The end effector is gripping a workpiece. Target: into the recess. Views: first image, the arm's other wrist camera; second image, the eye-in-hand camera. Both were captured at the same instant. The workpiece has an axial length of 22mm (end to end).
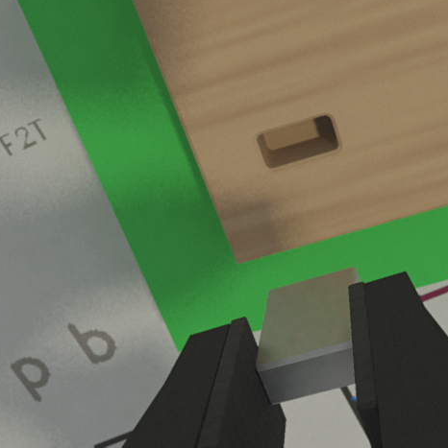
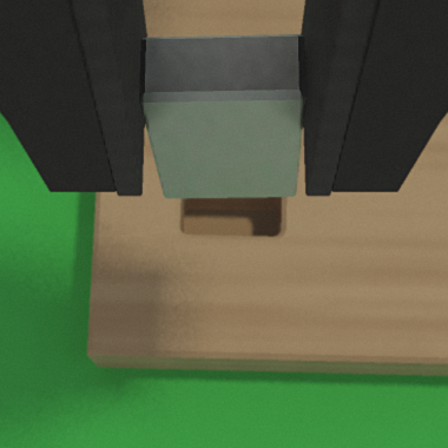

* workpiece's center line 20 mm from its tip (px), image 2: (222, 75)
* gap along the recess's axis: 42.5 mm
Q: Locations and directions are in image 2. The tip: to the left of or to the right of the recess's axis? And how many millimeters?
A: left, 0.2 mm
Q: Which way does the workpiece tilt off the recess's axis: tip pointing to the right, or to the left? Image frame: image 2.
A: right
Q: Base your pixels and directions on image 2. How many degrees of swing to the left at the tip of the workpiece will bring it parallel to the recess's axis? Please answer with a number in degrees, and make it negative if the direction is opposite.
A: 2.1
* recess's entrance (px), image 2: (231, 209)
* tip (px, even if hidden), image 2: (229, 173)
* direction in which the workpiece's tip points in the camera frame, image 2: [0.04, 0.26, 0.96]
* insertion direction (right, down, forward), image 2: [0.00, 0.19, 0.98]
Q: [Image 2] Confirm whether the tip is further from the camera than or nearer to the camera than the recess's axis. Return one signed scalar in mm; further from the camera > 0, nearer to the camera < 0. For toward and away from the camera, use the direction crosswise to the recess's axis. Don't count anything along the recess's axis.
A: -10.2
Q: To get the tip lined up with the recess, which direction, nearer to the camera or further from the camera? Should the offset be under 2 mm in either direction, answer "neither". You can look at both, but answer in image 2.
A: further
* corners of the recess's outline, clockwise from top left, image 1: (254, 137), (329, 114), (340, 149), (267, 171)
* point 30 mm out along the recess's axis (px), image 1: (298, 205)
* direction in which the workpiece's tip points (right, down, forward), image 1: [0.05, -0.32, 0.95]
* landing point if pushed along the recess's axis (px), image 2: (229, 271)
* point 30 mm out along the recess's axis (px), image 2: (232, 132)
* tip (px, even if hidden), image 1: (317, 293)
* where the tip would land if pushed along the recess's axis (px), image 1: (312, 186)
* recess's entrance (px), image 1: (297, 143)
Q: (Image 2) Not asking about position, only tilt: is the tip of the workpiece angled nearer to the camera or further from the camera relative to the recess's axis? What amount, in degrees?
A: nearer, 4.1 degrees
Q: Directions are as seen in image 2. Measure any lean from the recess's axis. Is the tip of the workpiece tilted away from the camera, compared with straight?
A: No
